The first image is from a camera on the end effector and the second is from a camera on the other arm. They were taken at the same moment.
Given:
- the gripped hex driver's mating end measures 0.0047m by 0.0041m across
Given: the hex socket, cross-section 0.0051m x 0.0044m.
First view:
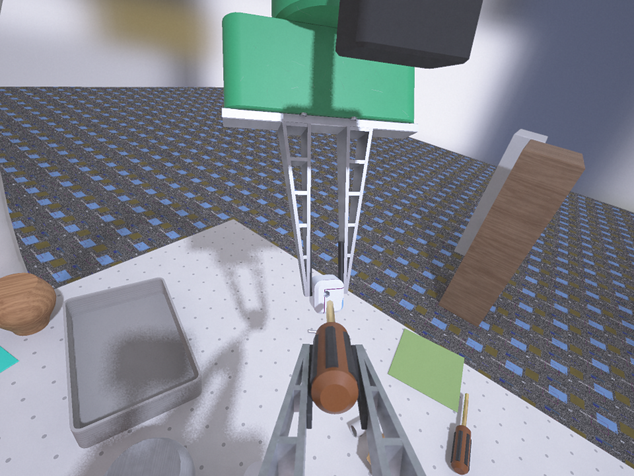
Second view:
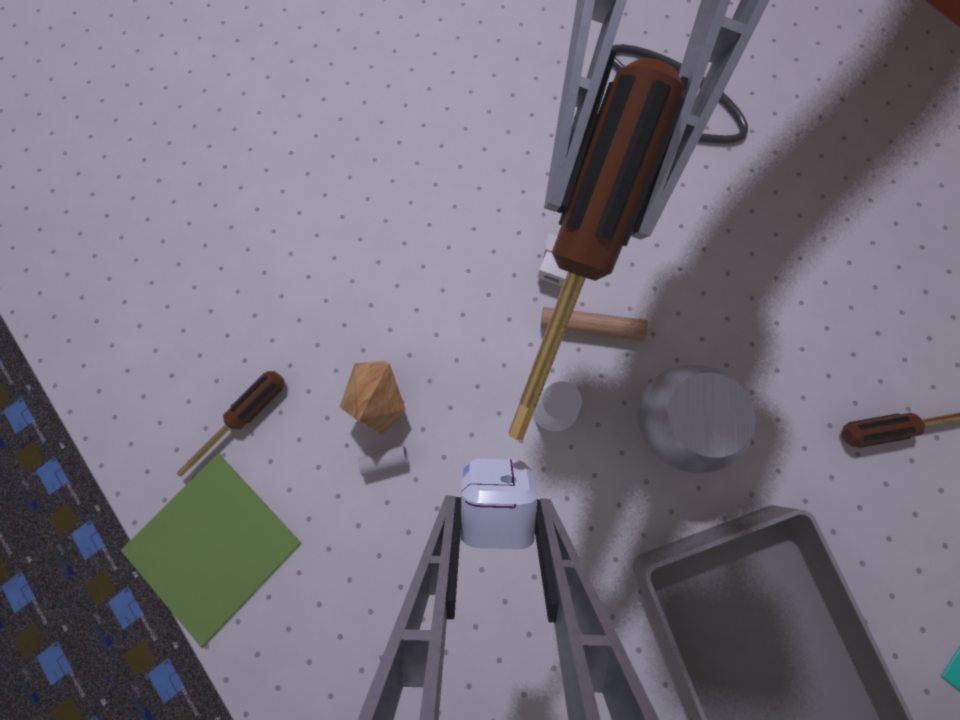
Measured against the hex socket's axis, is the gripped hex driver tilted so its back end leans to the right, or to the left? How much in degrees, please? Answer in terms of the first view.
left, 16°
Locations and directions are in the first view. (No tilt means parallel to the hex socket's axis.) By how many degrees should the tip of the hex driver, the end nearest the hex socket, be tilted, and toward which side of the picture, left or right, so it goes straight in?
16° to the left
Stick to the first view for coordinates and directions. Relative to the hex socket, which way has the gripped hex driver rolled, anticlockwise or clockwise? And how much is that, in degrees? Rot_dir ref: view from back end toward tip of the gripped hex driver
Hard to tell from this view: somewhere between 4° clockwise and 24° anticlockwise. A closer look or another angle would help.
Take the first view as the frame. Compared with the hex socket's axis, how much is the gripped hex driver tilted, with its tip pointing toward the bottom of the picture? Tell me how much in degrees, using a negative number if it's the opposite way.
2
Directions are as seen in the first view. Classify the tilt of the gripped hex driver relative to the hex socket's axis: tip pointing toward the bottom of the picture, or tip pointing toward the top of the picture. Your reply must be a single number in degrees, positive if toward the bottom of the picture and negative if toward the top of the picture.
2
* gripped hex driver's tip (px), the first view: (329, 303)
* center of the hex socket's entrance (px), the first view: (326, 294)
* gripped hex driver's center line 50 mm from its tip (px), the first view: (331, 337)
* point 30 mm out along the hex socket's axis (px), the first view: (341, 310)
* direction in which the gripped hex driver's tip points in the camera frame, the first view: [0.02, -0.12, 0.99]
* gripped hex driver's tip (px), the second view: (515, 436)
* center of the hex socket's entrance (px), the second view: (508, 479)
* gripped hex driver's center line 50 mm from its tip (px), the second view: (581, 262)
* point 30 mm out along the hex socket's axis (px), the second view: (513, 376)
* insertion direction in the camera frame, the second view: [-0.03, 0.97, 0.25]
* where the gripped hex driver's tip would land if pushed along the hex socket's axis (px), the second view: (513, 475)
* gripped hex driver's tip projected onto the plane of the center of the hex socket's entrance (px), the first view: (324, 297)
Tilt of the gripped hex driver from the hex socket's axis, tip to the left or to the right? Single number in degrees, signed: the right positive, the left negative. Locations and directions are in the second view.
-16
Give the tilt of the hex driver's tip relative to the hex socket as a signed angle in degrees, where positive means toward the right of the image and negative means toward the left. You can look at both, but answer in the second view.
-16°
